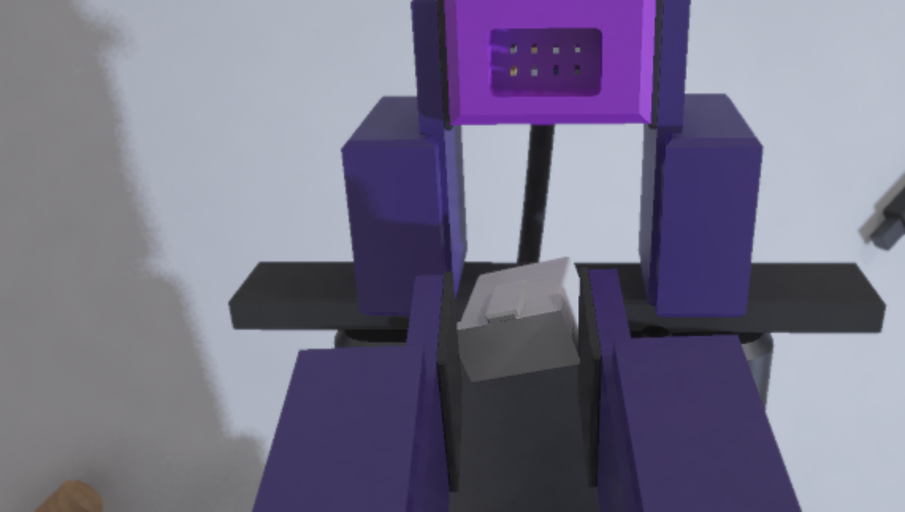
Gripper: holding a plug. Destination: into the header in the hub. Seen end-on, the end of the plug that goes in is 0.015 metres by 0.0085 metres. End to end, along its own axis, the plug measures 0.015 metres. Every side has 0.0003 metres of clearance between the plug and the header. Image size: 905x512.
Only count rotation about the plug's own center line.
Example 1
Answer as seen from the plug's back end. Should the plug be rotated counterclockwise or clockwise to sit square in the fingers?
clockwise
